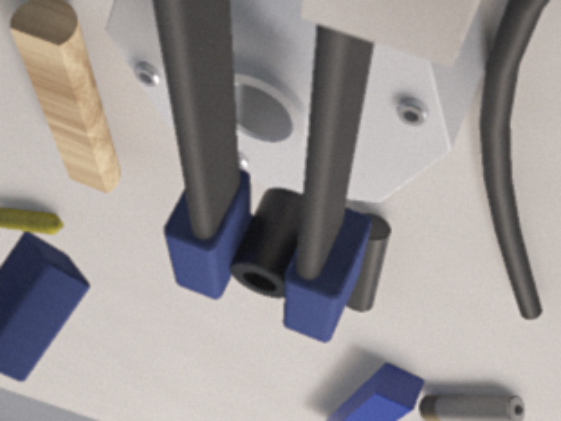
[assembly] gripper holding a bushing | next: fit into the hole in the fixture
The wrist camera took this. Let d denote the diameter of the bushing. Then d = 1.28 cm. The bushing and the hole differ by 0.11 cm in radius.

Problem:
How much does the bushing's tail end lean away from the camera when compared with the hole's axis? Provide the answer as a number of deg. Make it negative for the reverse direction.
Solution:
+1
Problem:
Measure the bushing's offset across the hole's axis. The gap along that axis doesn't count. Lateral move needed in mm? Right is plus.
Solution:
-15 mm
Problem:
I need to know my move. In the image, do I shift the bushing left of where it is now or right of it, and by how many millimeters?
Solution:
Left of it, 15 mm
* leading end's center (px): [293, 207]
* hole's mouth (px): [254, 114]
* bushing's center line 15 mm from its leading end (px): [263, 272]
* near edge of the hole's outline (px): [263, 93]
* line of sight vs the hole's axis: 57°
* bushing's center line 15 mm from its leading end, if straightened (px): [262, 271]
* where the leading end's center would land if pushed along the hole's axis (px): [320, 150]
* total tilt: 1°
